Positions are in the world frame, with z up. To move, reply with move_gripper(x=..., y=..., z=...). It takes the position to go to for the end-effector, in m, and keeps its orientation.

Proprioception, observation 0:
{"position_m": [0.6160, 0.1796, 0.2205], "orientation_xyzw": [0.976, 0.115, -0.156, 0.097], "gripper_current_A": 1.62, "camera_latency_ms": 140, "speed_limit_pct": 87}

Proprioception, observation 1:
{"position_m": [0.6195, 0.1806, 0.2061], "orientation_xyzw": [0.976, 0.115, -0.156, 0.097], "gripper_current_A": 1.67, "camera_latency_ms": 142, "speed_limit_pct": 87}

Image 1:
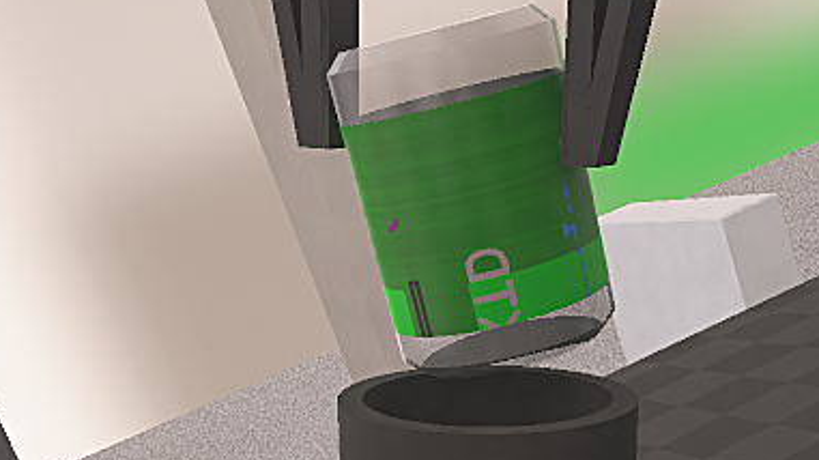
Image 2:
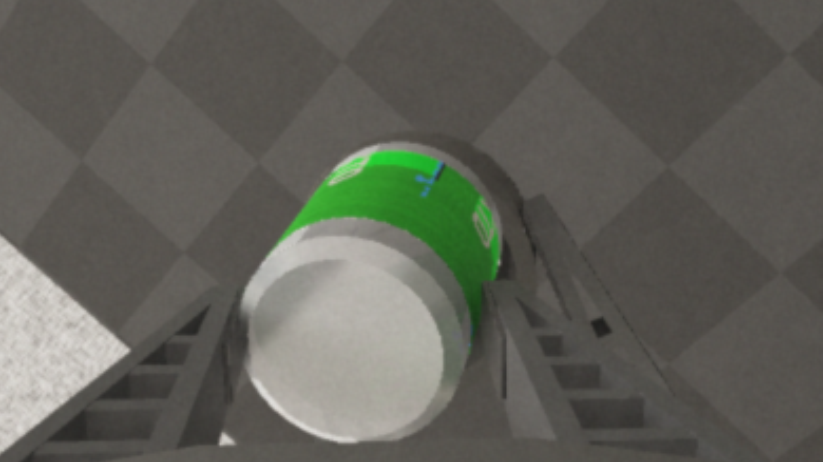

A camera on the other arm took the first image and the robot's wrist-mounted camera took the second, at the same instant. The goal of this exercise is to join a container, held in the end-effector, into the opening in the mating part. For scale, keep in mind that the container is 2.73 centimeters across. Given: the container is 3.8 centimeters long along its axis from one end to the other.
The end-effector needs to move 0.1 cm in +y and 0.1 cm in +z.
move_gripper(x=0.6195, y=0.1816, z=0.2071)
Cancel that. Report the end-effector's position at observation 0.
[0.6160, 0.1796, 0.2205]
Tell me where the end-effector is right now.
[0.6195, 0.1806, 0.2061]
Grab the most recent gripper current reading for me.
1.67 A
